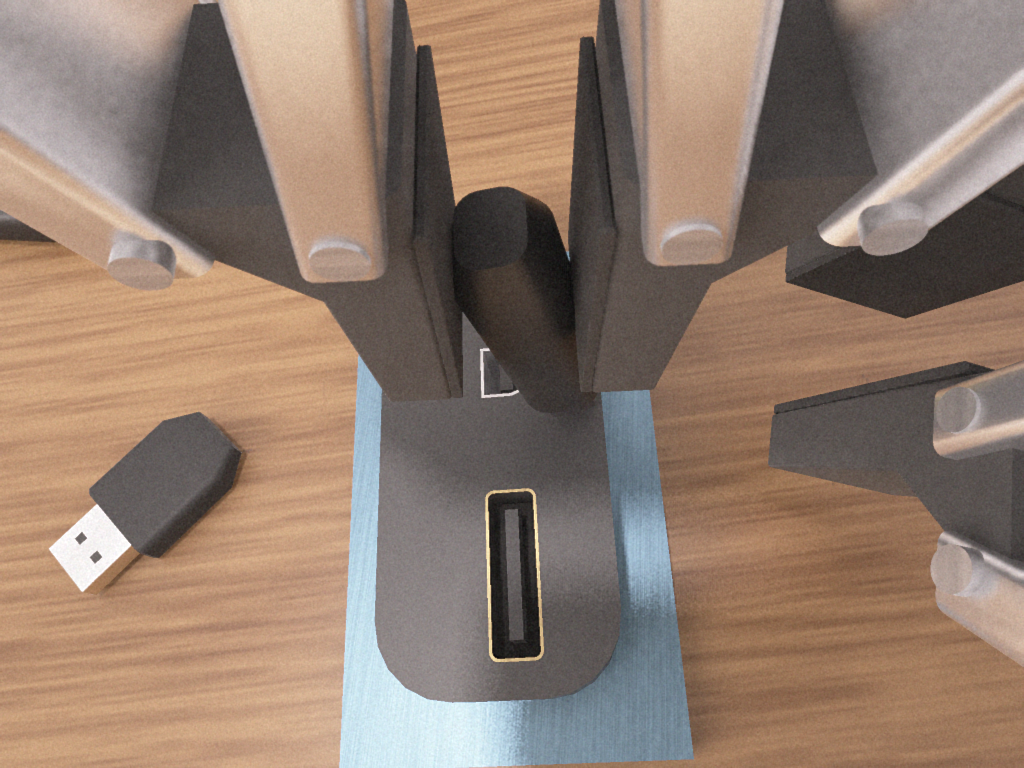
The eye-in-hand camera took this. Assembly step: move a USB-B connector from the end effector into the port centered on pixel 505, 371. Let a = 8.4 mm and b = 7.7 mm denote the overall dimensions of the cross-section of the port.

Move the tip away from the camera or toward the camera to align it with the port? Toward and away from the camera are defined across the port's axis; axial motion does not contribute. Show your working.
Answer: Tip at (572, 392), port at (505, 371)
Gap along the axis ≈ 1.9 mm
Pushed straight in, it lands at (573, 396)
Its miss has a component of 38.8 px toward the camera
Scale that way ≈ 5.34 px/mm
Offset = 38.8 / 5.34 = 7.3 mm
=> away
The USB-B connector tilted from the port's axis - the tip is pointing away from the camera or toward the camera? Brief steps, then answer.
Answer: If it were straight, the USB-B connector would be seen about 22° from end-on
It's seen about 21° from end-on
Its top leans 22 - 21 = 1° toward the camera, so its tip points away from the camera
=> away
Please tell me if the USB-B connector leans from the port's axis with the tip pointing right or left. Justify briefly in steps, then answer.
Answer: Tip at (572, 392)
50 mm back along its center line: (497, 242)
If it were straight, that would be at (554, 216)
The difference has a component of 61.4 px left
At about 9.4 px/mm, that's 61.4 / 9.4 = 6.5 mm
Its top leans asin(6.5 / 50) = 7° that way, so its tip points right
=> right
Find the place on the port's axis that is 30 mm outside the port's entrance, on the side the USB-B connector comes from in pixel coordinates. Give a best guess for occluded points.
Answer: (479, 283)
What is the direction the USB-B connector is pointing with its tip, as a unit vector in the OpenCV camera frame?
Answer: [0.23, 0.33, 0.91]
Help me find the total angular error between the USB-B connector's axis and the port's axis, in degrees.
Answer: 8°
